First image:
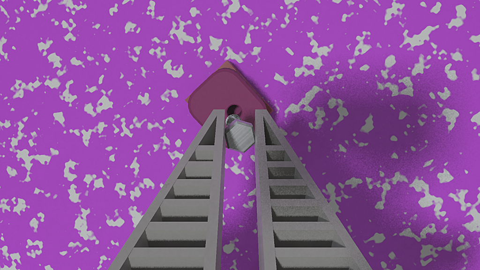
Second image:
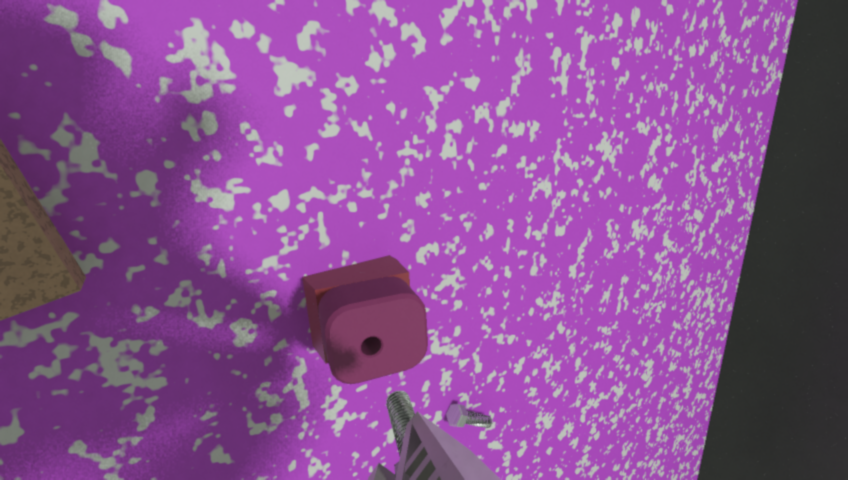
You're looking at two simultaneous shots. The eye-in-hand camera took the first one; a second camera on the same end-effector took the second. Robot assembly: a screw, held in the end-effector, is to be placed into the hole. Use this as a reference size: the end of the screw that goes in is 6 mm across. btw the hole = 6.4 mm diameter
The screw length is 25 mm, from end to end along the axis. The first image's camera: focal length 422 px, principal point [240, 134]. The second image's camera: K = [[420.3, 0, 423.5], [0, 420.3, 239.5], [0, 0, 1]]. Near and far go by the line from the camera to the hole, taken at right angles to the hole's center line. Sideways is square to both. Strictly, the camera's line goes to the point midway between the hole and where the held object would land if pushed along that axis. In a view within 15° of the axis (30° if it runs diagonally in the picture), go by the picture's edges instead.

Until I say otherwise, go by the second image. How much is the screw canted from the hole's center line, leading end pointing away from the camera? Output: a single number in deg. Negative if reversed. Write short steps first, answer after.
Leading end at [397, 399]
10 mm back along its center line: [406, 429]
If it were straight, that would be at [410, 426]
The difference has a component of 0.4 px away from the camera
At about 3.44 px/mm, that's 0.4 / 3.44 = 0.1 mm
Its back end leans asin(0.1 / 10) = 1° that way, so its leading end points toward the camera
Final answer: -1
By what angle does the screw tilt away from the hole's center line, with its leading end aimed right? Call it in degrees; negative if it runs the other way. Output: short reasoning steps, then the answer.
Leading end at [397, 399]
10 mm back along its center line: [406, 429]
If it were straight, that would be at [410, 426]
The difference has a component of 5.3 px left
At about 4.59 px/mm, that's 5.3 / 4.59 = 1.2 mm
Its back end leans asin(1.2 / 10) = 7° that way, so its leading end points right
Final answer: +7
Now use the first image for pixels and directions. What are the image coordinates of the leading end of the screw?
[233, 121]
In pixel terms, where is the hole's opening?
[234, 112]
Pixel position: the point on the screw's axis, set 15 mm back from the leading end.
[237, 130]
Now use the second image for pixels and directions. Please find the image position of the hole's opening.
[371, 346]
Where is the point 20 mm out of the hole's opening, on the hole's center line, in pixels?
[390, 384]
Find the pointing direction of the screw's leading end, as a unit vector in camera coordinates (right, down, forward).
[-0.25, -0.32, 0.91]
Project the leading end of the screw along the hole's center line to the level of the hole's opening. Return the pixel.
[371, 347]
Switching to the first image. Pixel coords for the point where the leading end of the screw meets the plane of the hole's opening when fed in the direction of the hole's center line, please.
[234, 112]
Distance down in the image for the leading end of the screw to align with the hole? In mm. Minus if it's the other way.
0.0
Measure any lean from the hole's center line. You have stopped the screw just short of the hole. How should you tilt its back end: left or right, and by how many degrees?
Left, 6°
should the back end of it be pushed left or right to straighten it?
left
